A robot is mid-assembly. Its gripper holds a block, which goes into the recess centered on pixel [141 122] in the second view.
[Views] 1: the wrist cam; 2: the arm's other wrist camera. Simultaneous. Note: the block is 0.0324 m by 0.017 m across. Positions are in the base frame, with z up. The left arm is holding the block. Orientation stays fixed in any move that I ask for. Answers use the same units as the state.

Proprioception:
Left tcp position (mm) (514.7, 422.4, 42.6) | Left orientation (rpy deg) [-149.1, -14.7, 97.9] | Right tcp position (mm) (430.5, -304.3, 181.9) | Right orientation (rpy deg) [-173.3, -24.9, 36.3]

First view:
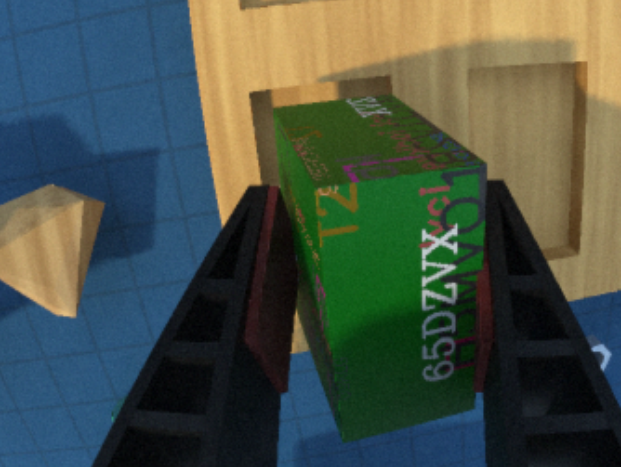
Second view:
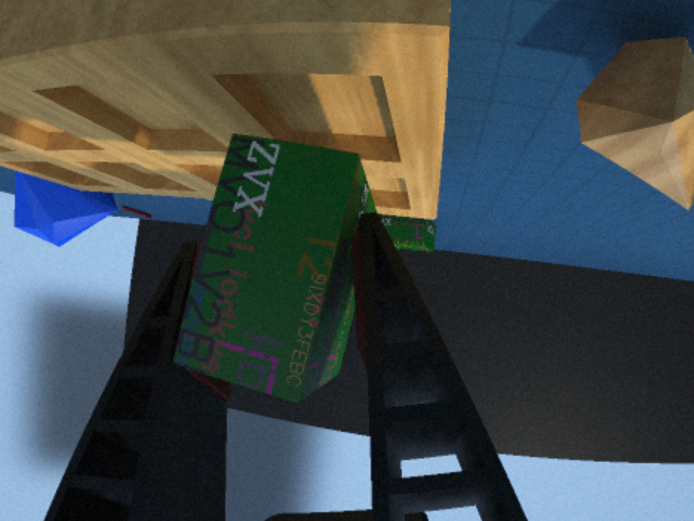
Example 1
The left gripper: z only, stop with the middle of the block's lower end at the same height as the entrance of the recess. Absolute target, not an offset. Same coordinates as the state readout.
(514.7, 422.4, 34.1)
